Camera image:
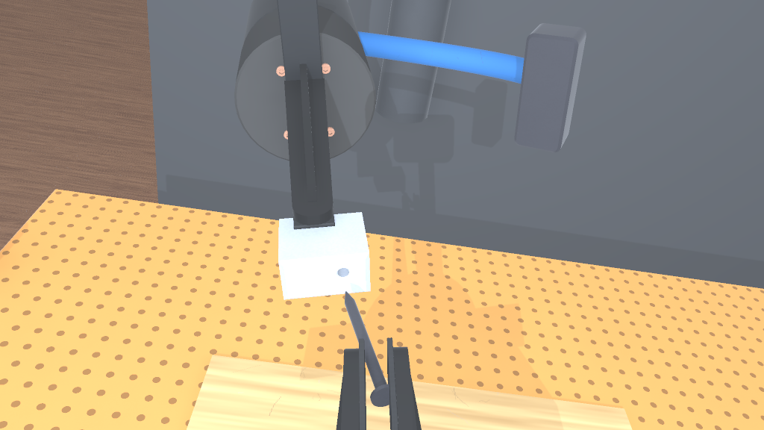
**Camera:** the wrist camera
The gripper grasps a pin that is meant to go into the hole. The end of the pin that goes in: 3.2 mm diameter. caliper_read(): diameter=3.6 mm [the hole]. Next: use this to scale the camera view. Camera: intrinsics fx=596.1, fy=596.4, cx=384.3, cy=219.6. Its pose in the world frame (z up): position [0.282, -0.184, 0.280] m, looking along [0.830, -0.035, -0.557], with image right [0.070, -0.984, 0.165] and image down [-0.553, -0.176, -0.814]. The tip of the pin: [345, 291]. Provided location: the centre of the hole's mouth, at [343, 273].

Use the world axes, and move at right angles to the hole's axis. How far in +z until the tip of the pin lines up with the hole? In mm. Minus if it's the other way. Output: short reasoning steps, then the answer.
Move right ≈ -0.1 mm, along [0.20, -0.96, 0.22]
Move away from the camera ≈ 1.8 mm, along [0.03, -0.22, -0.98]
z: -0.1 × 0.22 + 1.8 × -0.98 = -1.8 mm
So: -1.8
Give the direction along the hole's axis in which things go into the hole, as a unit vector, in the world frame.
[0.98, 0.20, -0.01]
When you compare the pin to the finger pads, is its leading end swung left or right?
Left
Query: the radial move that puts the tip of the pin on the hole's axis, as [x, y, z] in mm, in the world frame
[0.0, -0.3, -1.7]
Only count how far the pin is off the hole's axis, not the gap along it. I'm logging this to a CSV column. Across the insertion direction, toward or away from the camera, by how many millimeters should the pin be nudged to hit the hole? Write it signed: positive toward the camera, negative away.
-1.8
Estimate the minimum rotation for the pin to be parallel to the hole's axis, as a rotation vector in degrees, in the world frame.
[0, -1, -9]
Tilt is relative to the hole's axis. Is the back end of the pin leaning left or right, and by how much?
Right, 9°
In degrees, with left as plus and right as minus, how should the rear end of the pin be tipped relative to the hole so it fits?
+9°
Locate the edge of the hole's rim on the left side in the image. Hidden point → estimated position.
[337, 274]
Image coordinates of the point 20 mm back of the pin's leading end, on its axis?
[363, 339]
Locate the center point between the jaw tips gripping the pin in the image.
[376, 355]
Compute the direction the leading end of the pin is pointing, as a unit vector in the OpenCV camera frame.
[-0.29, -0.55, 0.78]
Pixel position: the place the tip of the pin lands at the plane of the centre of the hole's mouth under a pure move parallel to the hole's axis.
[343, 268]
